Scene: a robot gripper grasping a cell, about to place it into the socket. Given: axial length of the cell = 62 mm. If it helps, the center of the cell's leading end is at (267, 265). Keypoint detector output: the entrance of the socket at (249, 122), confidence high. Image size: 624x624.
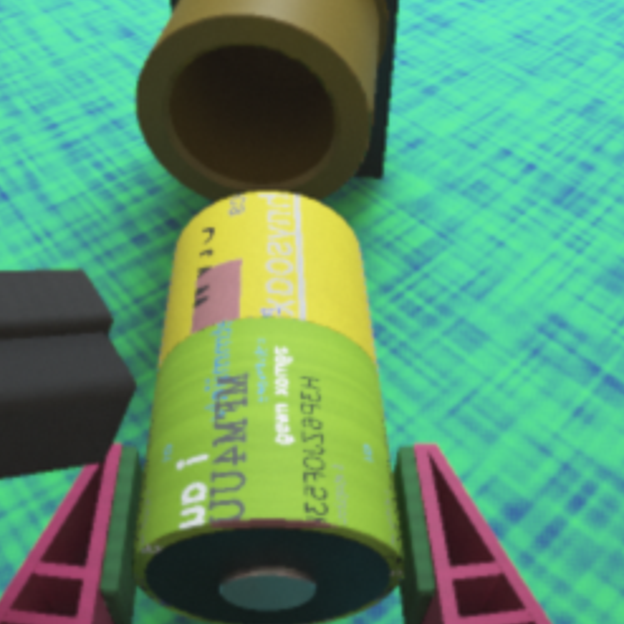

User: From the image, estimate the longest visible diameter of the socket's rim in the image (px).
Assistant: 169 px
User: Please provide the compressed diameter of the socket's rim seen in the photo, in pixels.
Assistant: 135 px
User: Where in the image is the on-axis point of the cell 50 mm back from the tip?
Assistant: (267, 511)
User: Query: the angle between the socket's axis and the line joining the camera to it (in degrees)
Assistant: 37 deg
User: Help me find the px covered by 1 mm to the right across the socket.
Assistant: 5.1
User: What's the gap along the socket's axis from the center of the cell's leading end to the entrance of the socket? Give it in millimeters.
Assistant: 27.5 mm
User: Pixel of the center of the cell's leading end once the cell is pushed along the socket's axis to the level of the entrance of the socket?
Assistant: (289, 169)
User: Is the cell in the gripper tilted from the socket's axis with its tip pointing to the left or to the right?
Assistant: Left
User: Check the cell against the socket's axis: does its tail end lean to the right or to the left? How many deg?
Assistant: Right, 8 deg
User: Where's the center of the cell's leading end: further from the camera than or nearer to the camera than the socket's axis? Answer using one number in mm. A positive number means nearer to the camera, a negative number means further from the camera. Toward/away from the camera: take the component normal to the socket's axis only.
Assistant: -9.1
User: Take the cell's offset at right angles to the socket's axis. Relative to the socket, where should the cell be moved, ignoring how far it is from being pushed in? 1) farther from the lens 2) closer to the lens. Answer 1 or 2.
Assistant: 2
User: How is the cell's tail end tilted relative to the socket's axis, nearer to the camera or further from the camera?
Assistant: Nearer
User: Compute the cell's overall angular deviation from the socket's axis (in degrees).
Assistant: 10 deg
